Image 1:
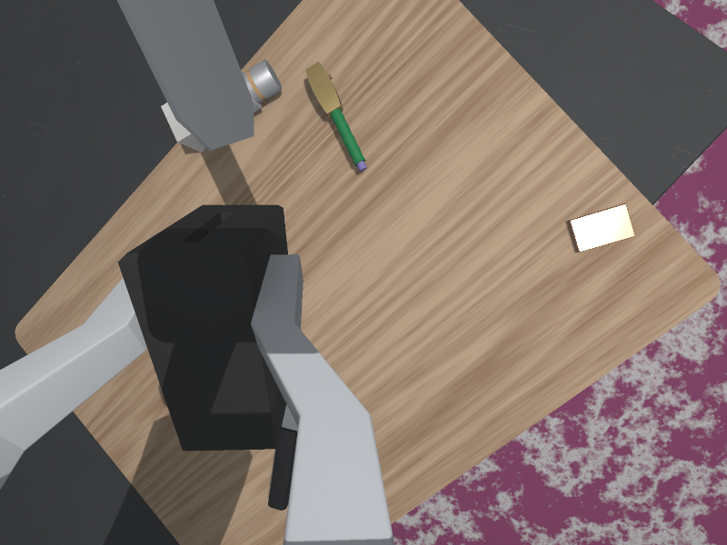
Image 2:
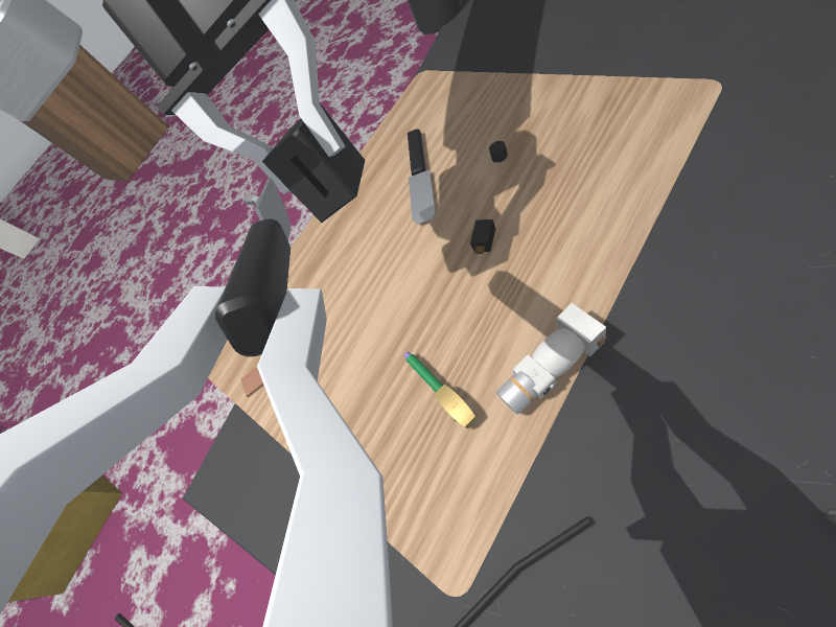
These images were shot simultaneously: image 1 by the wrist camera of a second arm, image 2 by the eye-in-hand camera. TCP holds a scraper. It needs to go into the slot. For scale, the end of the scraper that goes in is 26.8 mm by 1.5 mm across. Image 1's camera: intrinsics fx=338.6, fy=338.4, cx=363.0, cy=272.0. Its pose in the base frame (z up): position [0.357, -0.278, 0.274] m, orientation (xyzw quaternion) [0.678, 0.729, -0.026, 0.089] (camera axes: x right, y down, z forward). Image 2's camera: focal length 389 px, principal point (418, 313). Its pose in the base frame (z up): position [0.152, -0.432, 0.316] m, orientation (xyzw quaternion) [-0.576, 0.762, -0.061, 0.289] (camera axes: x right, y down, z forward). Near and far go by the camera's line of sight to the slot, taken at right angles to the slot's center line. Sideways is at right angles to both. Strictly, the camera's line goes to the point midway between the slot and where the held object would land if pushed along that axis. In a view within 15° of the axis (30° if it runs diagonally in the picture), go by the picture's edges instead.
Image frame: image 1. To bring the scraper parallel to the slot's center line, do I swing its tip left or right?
left
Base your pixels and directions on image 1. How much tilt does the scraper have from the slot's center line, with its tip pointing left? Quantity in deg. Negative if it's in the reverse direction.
-15
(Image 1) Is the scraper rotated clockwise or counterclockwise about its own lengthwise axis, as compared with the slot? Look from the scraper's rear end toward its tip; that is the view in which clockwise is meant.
clockwise
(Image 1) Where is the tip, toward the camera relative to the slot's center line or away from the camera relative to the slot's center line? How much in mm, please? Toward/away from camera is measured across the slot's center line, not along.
9.6 mm toward
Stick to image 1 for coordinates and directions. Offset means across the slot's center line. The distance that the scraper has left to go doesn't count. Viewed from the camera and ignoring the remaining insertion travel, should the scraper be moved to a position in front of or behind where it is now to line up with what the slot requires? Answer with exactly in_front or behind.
behind
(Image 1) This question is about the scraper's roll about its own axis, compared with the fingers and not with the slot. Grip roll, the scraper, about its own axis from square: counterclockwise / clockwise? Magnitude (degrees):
15° counterclockwise
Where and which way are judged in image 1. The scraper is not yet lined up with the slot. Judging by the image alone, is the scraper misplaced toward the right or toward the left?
Toward the right
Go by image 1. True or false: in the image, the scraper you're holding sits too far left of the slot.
False
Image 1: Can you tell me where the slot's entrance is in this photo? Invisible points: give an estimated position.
(210, 225)
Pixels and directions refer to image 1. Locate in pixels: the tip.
(233, 142)
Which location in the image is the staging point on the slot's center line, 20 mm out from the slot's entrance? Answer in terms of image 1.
(196, 157)
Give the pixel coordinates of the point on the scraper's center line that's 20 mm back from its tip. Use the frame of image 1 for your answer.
(196, 57)
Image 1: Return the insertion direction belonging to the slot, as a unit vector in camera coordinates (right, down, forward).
[0.00, 0.90, 0.44]
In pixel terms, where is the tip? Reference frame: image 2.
(280, 198)
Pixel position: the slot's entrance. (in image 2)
(311, 177)
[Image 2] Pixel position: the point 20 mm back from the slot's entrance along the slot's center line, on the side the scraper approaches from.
(304, 190)
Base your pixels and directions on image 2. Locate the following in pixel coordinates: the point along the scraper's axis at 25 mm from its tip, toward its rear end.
(277, 209)
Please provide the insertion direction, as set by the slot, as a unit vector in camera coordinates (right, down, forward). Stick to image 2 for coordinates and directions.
[-0.03, -0.64, 0.77]
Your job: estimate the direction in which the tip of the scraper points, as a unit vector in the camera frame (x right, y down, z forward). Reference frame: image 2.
[-0.25, -0.47, 0.85]
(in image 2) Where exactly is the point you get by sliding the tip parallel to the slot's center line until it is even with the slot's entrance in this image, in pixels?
(290, 182)
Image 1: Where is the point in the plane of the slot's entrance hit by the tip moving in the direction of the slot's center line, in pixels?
(247, 230)
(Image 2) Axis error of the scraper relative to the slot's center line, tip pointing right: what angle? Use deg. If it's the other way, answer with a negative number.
-4
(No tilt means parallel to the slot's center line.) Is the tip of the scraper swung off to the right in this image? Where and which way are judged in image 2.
No.
